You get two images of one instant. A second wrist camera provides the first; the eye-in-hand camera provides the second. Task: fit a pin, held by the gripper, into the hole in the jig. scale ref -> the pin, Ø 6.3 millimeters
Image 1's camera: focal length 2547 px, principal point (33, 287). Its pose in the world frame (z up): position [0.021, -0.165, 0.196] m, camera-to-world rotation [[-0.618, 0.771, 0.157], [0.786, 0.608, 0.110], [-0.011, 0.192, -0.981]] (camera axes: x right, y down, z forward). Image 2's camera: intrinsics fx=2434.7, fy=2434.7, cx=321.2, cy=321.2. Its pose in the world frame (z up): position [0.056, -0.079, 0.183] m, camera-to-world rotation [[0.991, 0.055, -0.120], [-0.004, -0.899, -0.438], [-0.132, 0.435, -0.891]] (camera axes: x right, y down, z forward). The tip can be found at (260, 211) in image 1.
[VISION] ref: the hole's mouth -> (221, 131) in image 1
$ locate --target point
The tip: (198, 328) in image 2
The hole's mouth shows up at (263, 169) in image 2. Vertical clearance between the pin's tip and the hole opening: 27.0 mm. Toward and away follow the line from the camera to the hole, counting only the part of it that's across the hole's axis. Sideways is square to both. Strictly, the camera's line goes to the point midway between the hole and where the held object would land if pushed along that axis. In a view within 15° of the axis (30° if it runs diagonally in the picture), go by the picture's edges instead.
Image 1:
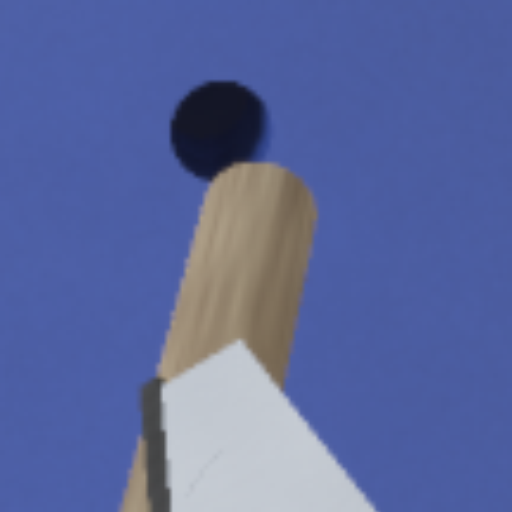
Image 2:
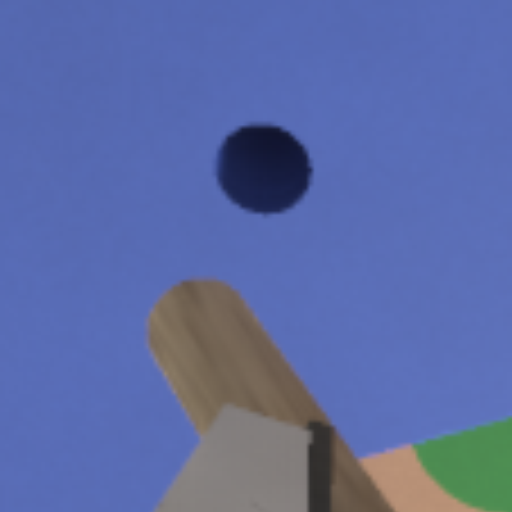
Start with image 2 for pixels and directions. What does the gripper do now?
Swing the pin's back end 20° left and 13° farther from the camera, pivoting on its tip. Move the pin 1.0 mm farther from the camera. Then slide it straight in.
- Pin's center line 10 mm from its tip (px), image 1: (237, 308)
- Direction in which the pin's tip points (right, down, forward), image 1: [0.19, -0.53, 0.83]
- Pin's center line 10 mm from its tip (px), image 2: (239, 391)
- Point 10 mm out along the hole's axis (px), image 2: (239, 227)
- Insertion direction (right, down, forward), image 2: [0.13, -0.43, 0.89]
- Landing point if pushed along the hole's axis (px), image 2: (268, 157)
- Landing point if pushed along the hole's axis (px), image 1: (228, 144)
